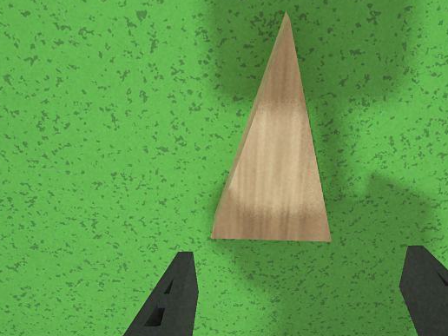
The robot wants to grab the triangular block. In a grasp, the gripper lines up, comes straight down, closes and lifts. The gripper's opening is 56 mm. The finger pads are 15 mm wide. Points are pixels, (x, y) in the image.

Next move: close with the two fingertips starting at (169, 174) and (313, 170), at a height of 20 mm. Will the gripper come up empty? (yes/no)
yes
